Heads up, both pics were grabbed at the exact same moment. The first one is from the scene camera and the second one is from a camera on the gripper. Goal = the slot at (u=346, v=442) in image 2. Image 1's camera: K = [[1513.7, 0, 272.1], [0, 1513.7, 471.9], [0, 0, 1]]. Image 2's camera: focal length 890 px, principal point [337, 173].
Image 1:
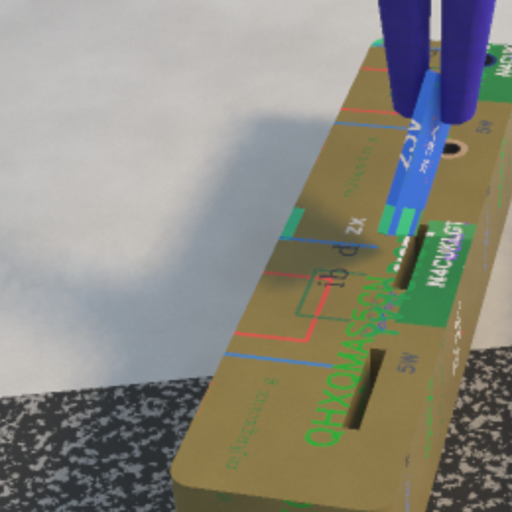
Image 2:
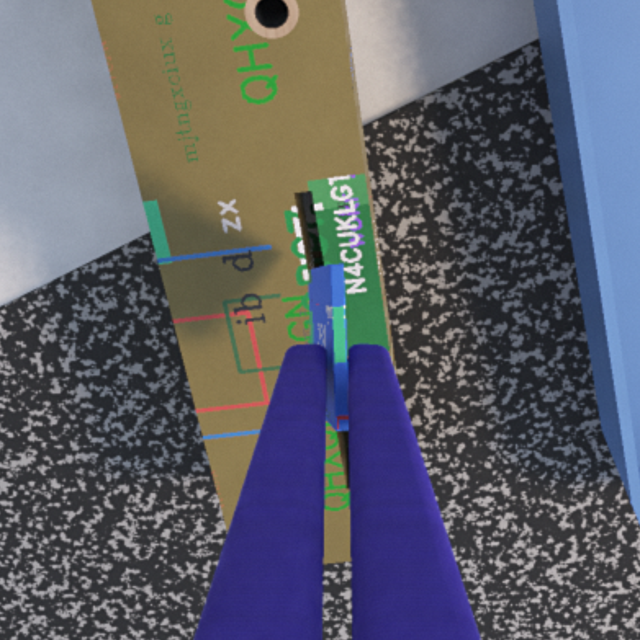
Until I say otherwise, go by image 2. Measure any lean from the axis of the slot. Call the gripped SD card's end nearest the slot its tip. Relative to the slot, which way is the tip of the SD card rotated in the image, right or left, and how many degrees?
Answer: Left, 7 degrees

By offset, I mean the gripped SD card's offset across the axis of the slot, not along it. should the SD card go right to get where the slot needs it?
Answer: yes

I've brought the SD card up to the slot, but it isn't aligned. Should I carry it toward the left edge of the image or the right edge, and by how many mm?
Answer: The right edge, 6.1 mm

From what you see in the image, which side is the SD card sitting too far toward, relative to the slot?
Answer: The left

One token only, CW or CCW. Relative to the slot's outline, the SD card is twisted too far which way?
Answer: CW

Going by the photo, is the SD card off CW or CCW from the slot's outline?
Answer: It's off 8° CW.

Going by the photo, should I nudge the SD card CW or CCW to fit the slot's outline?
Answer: Nudge it 8° CCW.

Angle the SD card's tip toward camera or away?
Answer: toward

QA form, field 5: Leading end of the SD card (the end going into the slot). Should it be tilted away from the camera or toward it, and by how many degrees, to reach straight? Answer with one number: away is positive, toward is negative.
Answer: -32°

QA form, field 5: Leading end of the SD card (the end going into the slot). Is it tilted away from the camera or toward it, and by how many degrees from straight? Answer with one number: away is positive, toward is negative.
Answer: 32°

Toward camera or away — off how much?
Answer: 34.8 mm toward the camera.
